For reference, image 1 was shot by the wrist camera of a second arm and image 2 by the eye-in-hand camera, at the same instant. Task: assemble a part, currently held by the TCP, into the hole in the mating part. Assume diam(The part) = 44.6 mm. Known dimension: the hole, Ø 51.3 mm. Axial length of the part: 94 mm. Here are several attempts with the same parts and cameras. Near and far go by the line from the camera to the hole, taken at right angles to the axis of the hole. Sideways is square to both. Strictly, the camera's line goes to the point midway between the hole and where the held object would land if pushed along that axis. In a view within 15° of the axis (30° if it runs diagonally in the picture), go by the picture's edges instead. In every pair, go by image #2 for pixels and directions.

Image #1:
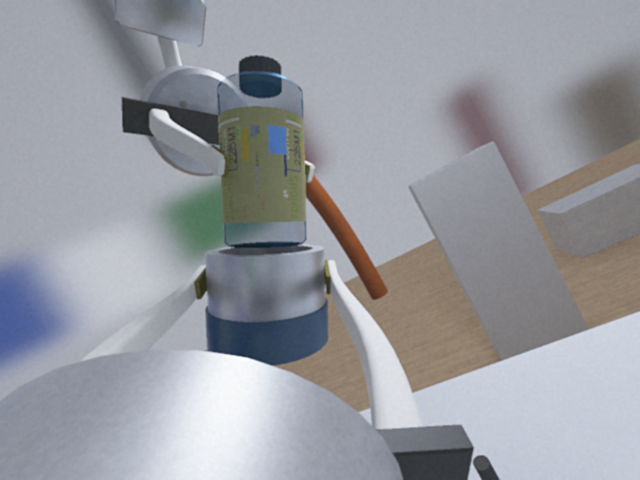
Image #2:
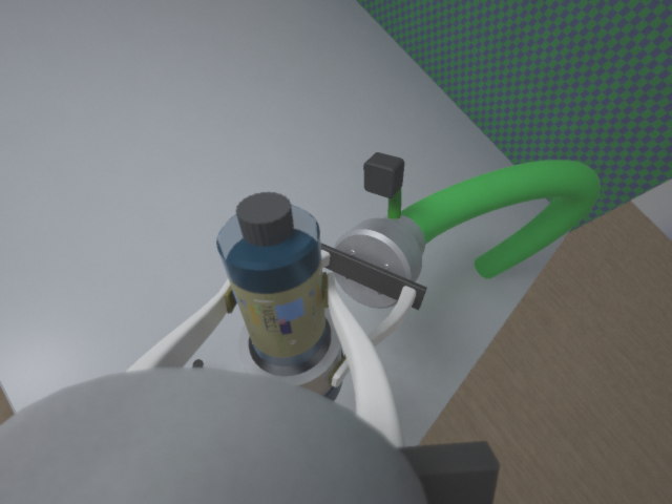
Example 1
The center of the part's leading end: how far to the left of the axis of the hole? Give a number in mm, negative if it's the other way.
0.0
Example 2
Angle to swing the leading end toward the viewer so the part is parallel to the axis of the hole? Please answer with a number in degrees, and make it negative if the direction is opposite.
0
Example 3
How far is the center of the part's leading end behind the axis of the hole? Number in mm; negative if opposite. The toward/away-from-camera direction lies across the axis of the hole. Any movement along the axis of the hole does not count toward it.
0.0

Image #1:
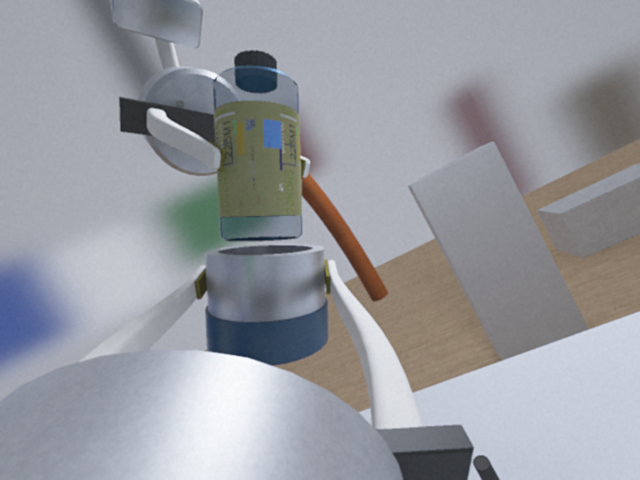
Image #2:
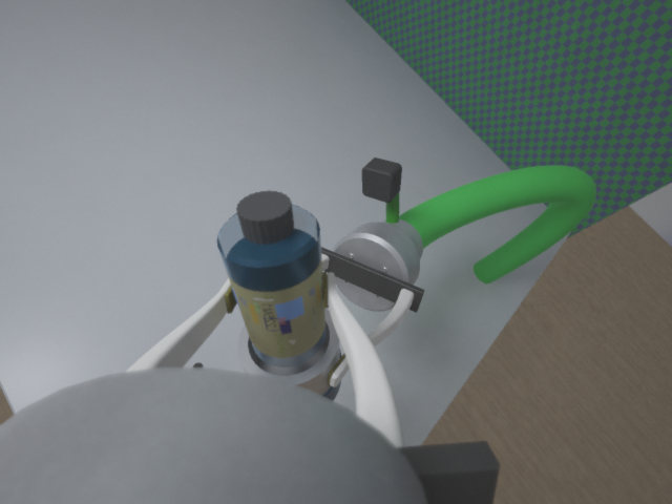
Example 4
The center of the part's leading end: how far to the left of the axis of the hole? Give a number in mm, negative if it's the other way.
-0.4
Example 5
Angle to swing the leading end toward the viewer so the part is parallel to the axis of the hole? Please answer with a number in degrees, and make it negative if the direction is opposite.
0
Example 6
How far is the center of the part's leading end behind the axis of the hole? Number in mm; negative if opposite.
-2.6

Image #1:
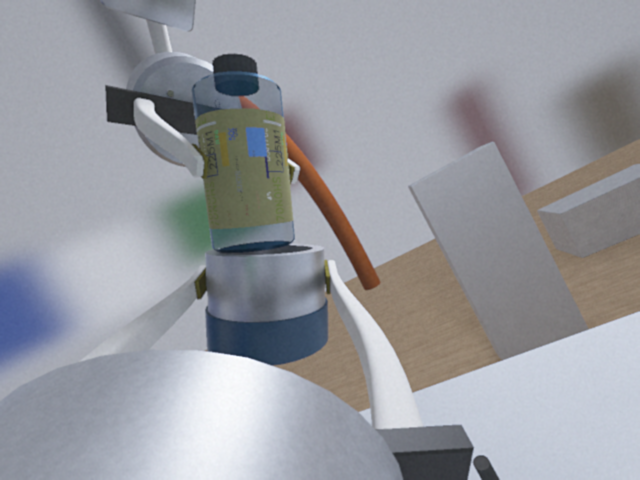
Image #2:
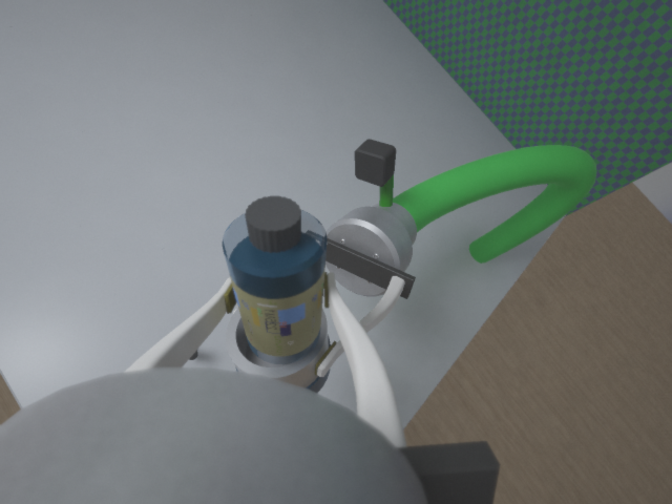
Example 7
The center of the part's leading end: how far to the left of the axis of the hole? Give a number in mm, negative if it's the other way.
-3.8
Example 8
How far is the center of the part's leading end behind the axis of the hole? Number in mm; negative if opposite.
-4.9
